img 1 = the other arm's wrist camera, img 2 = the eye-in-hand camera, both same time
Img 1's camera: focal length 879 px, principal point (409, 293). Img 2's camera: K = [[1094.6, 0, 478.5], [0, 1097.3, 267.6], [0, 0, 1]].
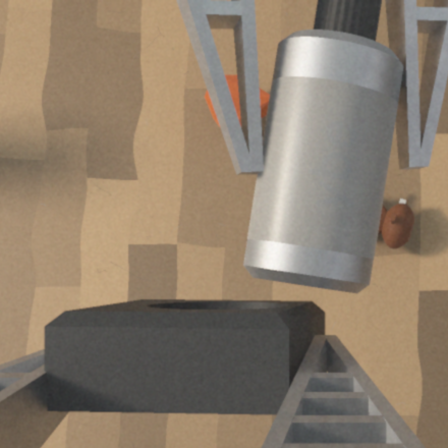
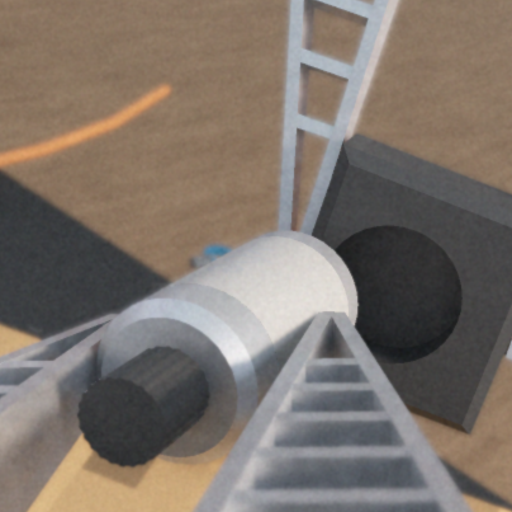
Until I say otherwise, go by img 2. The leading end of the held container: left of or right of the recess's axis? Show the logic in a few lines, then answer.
Leading end at (295, 295), recess at (390, 295)
Gap along the axis ≈ 3.6 mm
Pushed straight in, it lands at (300, 289)
Its miss has a component of 90.2 px left
Scale that way ≈ 5.66 px/mm
Offset = 90.2 / 5.66 = 15.9 mm
Answer: Left

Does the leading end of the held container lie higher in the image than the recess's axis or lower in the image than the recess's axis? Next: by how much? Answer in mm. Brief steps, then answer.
Leading end at (295, 295), recess at (390, 295)
Gap along the axis ≈ 3.6 mm
Pushed straight in, it lands at (300, 289)
Its miss has a component of 4.6 px up in the image
Scale that way ≈ 5.5 px/mm
Offset = 4.6 / 5.5 = 0.8 mm
Answer: Higher, 0.8 mm

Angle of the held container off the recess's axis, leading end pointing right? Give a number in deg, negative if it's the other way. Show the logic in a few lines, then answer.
Leading end at (295, 295)
50 mm back along its center line: (150, 401)
If it were straight, that would be at (207, 405)
The difference has a component of 58.1 px left
At about 7.63 px/mm, that's 58.1 / 7.63 = 7.6 mm
Its back end leans asin(7.6 / 50) = 9° that way, so its leading end points right
Answer: 9
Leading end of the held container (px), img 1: (305, 285)
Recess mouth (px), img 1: (218, 305)
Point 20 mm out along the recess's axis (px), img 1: (218, 195)
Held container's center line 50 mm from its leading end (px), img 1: (346, 22)
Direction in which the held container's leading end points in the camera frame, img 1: [-0.15, 0.99, 0.00]
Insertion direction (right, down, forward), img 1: [-0.01, 1.00, 0.05]
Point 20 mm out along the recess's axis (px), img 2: (372, 331)
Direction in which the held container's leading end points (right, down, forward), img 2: [0.22, -0.25, 0.94]
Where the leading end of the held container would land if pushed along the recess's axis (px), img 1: (305, 304)
